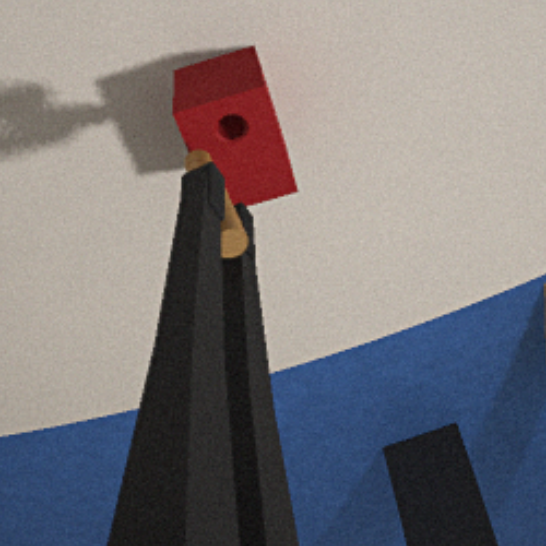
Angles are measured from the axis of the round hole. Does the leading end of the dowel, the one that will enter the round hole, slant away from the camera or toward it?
away
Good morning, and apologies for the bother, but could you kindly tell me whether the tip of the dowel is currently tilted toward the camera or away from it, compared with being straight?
Away
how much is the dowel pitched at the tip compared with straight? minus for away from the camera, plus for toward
-6°
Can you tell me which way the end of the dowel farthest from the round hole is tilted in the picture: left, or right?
Right
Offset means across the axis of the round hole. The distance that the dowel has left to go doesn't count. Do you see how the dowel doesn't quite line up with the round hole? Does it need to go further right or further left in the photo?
It needs to go further right.
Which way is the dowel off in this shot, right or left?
It's off to the left.
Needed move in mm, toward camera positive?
6 mm
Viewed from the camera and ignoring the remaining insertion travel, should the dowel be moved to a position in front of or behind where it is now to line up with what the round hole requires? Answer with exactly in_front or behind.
in_front
